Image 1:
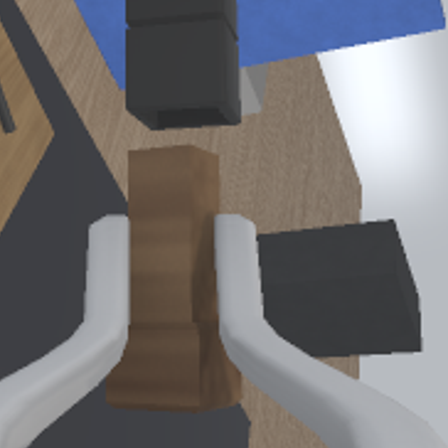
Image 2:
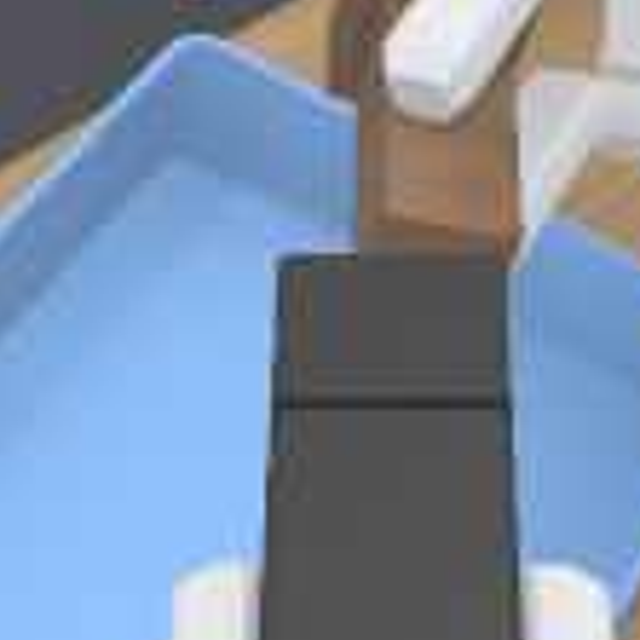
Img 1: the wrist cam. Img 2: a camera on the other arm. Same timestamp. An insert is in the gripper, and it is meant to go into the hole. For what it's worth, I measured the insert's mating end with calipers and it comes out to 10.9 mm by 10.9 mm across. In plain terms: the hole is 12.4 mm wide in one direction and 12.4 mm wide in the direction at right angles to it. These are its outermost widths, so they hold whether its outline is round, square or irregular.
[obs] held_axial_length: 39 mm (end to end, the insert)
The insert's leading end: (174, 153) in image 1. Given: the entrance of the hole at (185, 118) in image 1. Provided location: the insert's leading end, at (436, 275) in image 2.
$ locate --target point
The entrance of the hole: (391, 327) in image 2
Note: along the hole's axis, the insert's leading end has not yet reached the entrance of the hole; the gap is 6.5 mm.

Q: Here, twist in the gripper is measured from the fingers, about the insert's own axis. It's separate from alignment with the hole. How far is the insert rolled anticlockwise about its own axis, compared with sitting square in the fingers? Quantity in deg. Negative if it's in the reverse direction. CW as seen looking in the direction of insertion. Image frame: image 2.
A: +27.1

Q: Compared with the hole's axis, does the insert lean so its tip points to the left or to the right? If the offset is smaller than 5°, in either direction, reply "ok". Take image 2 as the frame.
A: ok

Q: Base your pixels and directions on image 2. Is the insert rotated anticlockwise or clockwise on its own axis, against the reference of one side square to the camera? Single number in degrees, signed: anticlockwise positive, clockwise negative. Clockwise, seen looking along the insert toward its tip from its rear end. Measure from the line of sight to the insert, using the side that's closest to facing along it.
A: +15.8

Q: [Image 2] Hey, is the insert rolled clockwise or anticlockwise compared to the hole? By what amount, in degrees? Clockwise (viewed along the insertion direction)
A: 14.0° anticlockwise

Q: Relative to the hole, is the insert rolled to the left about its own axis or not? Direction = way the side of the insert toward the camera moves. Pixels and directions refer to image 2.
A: no

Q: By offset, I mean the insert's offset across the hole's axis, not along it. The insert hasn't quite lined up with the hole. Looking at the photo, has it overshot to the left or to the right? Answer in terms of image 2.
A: It has overshot to the right.

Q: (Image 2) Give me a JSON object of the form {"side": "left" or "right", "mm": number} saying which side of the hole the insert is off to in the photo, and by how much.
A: {"side": "right", "mm": 3}

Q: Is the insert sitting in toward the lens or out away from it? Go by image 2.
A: out

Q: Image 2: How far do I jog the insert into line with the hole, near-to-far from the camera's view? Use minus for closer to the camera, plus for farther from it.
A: -1 mm

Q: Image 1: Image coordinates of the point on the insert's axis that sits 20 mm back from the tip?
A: (174, 280)

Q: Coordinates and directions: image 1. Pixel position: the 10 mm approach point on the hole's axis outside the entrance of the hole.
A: (186, 177)

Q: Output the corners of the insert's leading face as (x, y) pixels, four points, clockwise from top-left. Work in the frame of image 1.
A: (128, 150), (189, 144), (219, 155), (160, 161)

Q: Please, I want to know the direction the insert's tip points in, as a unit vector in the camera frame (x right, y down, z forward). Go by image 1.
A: [0.00, -0.97, 0.25]

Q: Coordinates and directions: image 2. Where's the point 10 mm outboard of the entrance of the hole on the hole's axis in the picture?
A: (391, 231)

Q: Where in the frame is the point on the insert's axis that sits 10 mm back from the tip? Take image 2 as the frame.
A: (434, 186)

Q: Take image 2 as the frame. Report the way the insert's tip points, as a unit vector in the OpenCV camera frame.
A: [0.00, 0.74, -0.67]

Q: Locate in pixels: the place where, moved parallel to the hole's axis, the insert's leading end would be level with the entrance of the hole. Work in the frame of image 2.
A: (437, 338)

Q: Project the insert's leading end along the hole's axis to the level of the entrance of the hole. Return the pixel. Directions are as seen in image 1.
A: (173, 114)
